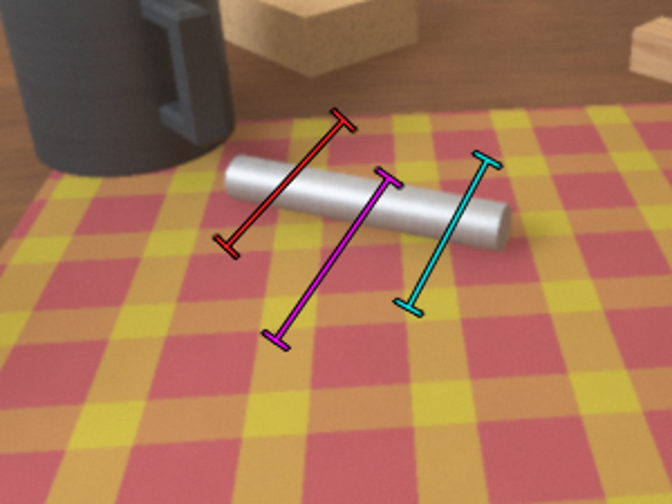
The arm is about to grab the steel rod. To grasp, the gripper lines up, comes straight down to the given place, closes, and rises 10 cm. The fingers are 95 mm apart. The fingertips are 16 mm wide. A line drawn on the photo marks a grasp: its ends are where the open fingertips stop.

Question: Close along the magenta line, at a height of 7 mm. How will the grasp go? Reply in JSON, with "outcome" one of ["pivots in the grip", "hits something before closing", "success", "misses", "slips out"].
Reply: {"outcome": "success"}
